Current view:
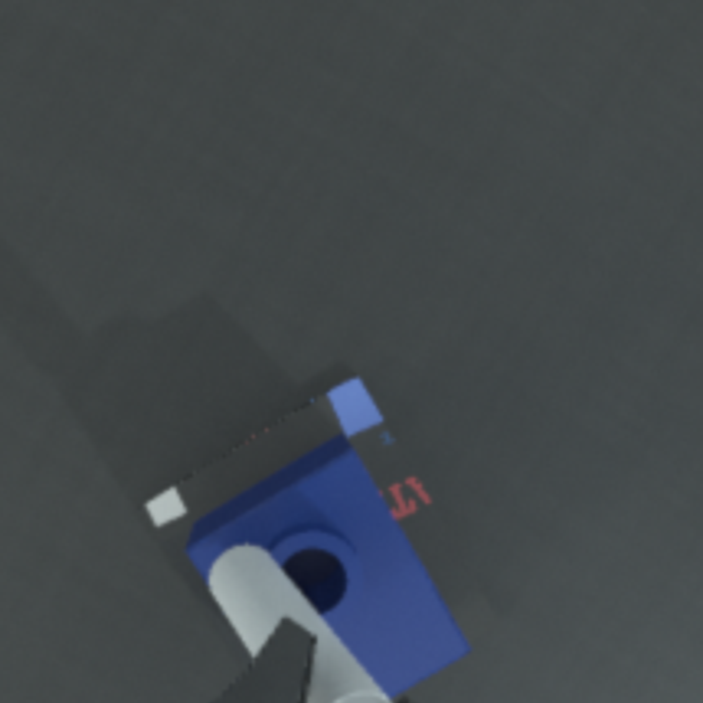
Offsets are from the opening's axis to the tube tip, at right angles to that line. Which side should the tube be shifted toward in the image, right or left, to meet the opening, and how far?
Right, 12.2 mm

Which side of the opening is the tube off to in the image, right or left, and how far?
Left, 12.2 mm

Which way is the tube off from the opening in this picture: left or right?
left

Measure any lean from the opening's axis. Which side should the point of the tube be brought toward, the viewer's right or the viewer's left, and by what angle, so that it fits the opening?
The viewer's right, 18°

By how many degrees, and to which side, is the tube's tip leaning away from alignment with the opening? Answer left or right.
18 degrees, left

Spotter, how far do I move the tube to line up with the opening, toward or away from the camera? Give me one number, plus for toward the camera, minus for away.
-2.2 mm

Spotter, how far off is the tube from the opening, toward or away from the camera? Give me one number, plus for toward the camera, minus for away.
+2.2 mm

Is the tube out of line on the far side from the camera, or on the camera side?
On the camera side, 2.2 mm.

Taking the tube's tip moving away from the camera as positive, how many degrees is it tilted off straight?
-11°
